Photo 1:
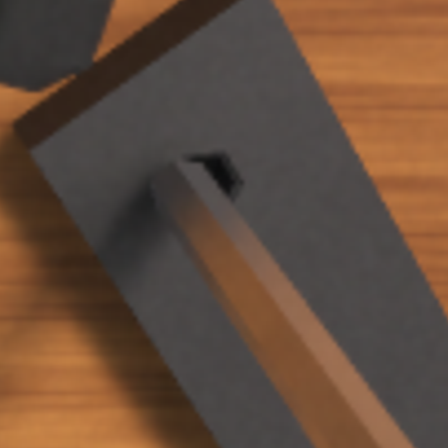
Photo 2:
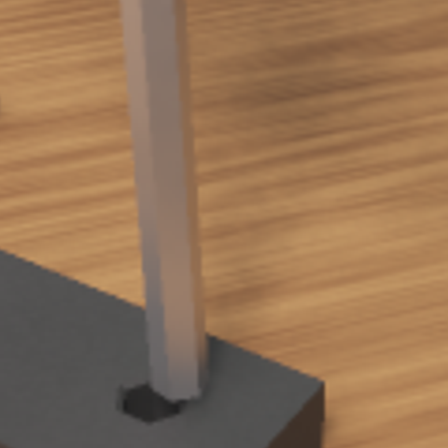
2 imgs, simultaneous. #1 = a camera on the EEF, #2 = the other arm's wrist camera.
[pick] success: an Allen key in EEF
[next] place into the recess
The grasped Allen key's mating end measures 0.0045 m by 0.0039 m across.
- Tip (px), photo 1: (178, 185)
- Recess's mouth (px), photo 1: (203, 189)
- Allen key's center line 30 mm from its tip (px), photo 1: (302, 361)
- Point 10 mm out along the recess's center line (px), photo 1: (239, 232)
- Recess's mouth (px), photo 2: (151, 397)
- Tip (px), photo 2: (180, 386)
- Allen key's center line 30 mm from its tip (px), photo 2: (155, 40)
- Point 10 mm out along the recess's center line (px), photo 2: (148, 295)
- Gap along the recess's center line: 0.9 mm
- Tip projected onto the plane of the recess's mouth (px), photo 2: (180, 395)
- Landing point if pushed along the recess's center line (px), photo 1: (175, 181)
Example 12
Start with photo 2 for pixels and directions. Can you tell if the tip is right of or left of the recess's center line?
Right
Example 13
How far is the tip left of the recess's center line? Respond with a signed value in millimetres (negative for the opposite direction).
-2.3
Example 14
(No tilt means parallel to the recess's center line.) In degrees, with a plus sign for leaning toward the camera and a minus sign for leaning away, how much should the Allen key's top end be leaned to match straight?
+3°
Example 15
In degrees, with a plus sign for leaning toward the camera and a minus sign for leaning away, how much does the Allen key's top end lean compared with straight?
-3°
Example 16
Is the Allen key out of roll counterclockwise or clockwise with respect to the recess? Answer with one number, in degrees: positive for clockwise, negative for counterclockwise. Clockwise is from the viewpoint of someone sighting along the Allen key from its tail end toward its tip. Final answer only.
16
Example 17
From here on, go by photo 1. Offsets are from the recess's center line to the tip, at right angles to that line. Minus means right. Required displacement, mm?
-2.2 mm
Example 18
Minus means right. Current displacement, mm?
2.2 mm
